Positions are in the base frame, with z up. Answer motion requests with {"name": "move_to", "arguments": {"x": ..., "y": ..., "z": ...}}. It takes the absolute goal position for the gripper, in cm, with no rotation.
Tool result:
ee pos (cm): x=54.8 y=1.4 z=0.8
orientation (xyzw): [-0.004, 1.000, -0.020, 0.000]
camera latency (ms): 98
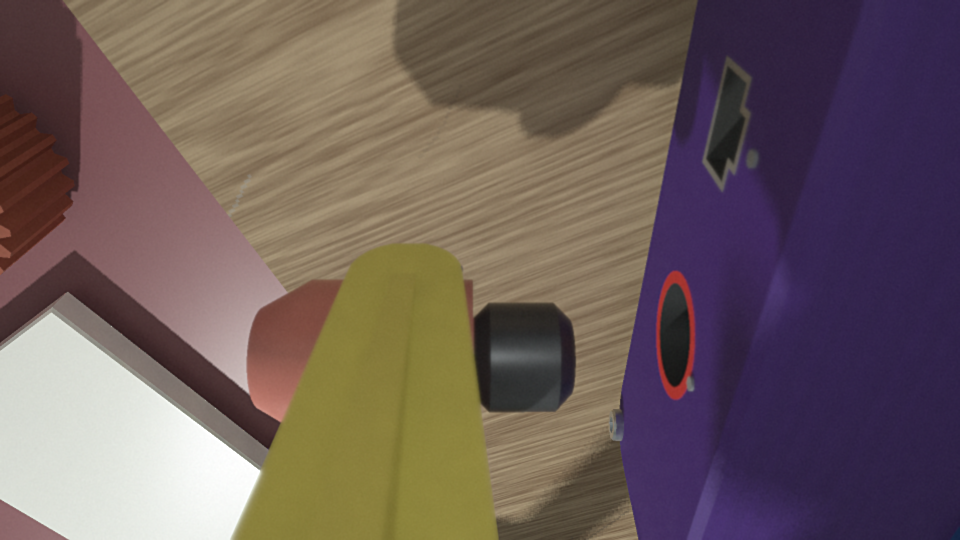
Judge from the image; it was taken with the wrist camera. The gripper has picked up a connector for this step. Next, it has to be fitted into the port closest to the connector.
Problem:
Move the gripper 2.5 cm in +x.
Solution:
{"name": "move_to", "arguments": {"x": 57.3, "y": 1.4, "z": 0.8}}
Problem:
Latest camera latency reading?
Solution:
98 ms
